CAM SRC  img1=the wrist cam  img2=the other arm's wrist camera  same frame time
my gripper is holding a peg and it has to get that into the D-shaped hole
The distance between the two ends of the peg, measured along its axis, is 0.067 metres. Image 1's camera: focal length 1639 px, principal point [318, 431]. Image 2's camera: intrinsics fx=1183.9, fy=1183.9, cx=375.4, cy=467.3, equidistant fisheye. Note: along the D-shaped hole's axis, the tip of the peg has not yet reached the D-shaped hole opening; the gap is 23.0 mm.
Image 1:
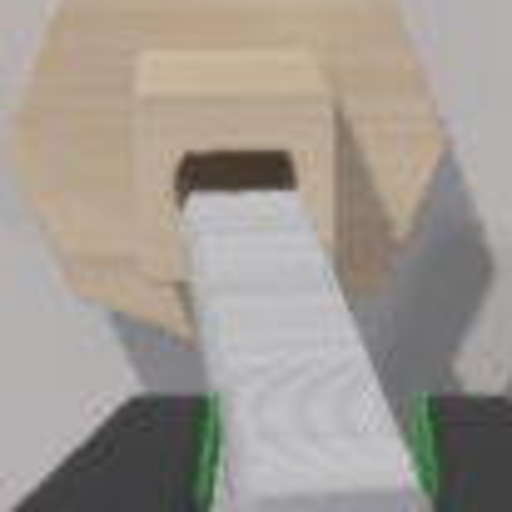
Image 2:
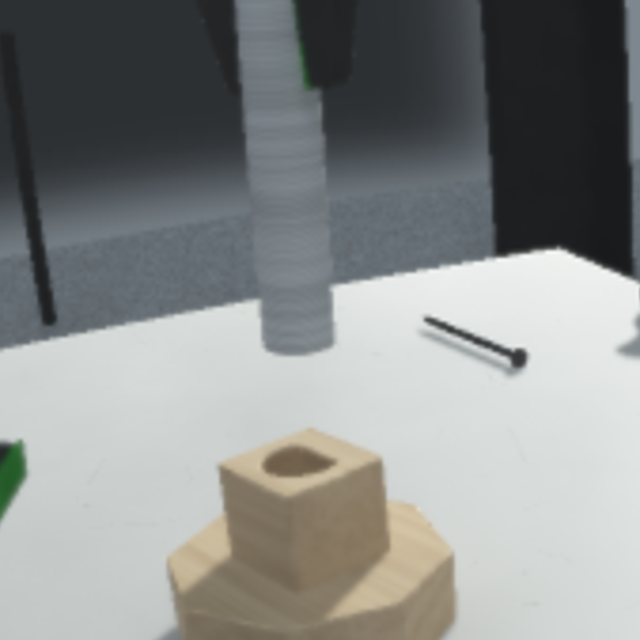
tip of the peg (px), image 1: [245, 227]
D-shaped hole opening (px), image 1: [236, 188]
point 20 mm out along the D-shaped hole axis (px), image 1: [243, 245]
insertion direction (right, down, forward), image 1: [-0.08, -0.44, 0.90]
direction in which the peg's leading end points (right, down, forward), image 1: [-0.14, -0.44, 0.89]
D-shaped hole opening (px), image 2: [299, 459]
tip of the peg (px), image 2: [299, 343]
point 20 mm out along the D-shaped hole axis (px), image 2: [288, 362]
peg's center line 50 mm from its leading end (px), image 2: [281, 77]
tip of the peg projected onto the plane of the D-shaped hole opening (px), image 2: [312, 455]
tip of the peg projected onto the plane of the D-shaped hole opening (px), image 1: [237, 164]

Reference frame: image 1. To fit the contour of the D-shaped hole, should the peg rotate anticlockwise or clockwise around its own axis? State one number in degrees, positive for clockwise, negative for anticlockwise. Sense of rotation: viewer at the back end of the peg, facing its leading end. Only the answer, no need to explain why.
0

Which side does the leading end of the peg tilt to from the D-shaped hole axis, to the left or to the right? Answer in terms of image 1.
left

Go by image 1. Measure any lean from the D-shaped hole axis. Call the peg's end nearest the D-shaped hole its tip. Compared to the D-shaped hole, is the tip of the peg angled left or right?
Left.

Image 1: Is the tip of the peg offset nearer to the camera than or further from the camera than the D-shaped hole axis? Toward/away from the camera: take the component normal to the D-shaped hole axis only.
nearer

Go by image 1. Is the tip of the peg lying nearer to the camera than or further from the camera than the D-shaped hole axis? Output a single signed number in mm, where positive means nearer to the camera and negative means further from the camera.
3.0
